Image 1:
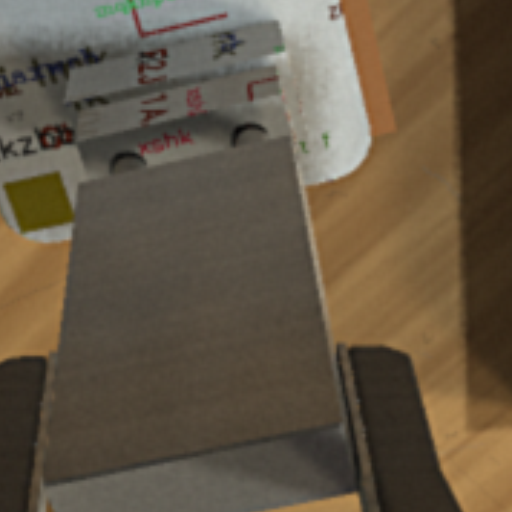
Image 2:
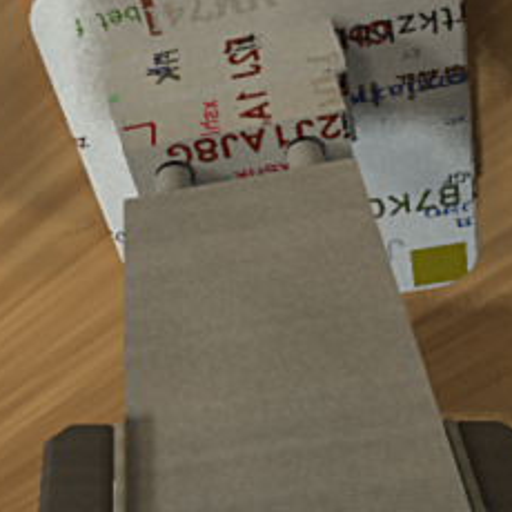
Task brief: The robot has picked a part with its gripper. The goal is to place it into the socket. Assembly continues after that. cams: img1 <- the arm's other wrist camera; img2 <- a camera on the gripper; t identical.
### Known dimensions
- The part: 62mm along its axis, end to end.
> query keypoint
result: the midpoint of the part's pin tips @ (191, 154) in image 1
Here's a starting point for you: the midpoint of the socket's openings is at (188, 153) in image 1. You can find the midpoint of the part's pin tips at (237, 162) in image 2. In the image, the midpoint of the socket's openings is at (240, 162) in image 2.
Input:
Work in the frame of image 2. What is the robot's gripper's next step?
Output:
It's lined up and straight, so push it straight in.
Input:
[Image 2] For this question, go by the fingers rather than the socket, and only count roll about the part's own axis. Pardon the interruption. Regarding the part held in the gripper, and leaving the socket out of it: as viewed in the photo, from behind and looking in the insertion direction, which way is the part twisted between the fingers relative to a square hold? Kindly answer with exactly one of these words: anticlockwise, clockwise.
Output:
anticlockwise
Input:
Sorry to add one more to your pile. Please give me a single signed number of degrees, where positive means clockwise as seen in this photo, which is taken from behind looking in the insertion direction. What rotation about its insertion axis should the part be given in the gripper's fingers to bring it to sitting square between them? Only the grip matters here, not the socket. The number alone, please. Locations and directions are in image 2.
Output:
13.0
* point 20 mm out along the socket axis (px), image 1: (190, 235)
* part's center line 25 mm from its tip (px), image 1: (194, 260)
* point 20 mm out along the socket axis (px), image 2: (257, 269)
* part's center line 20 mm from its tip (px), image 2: (254, 269)
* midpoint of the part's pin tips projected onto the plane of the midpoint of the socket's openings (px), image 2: (237, 162)
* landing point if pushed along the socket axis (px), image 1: (191, 153)
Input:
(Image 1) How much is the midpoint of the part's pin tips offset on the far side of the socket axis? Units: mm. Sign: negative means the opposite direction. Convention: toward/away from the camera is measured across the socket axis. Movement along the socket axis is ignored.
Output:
0
